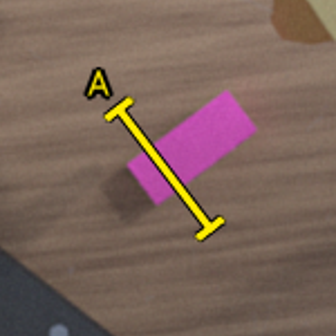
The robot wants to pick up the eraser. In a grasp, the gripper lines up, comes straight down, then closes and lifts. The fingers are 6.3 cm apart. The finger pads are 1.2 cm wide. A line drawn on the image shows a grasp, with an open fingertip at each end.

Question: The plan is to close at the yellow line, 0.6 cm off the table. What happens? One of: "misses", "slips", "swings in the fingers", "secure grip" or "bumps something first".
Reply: secure grip
